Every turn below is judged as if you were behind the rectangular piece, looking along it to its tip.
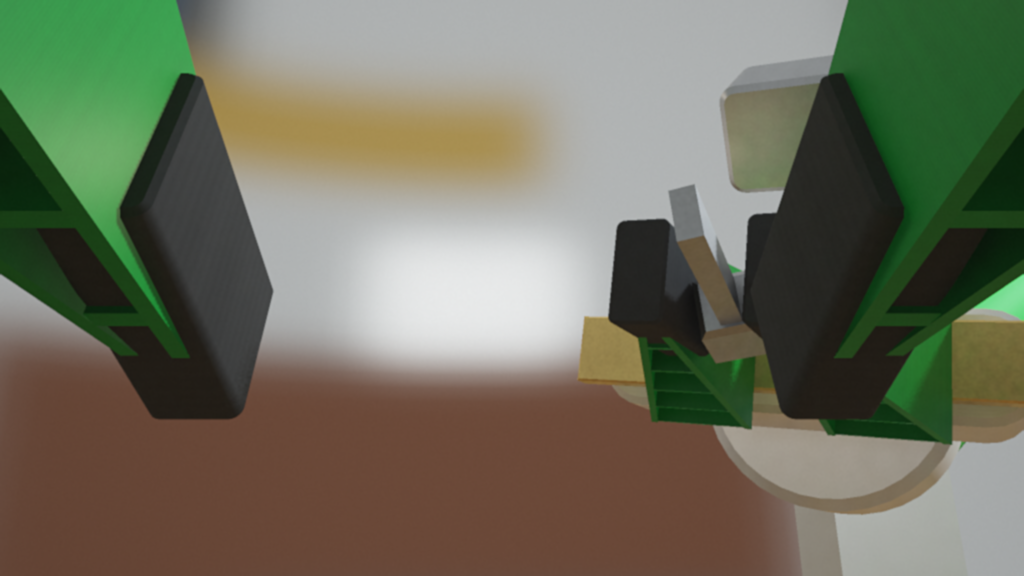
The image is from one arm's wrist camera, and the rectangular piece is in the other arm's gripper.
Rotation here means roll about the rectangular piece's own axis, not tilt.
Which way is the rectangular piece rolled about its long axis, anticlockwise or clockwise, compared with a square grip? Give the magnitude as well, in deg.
Clockwise, 15°

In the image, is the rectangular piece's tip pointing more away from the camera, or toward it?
Toward

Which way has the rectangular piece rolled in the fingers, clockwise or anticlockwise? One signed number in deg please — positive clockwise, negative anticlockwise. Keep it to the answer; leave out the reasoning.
15
